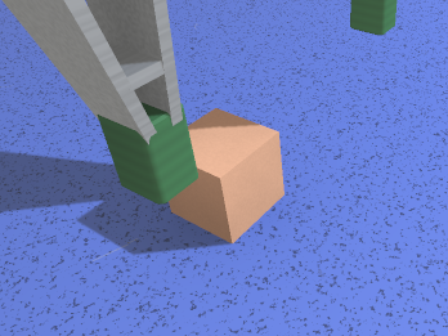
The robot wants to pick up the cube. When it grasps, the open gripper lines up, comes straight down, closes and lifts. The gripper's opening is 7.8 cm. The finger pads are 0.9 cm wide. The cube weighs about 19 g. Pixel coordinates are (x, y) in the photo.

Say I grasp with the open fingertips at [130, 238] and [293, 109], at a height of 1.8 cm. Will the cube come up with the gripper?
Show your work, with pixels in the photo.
Way in: clear.
The fingers overlap it by 1.0 cm from their tips.
Width at the pads: 2.7 cm
Once gripped, the pads press on it head-on.
Weight: about 19 g
Center of mass: [223, 173], 0.1 cm horizontally from the middle of where it's gripped
The pads can hold that.
Answer: Yes
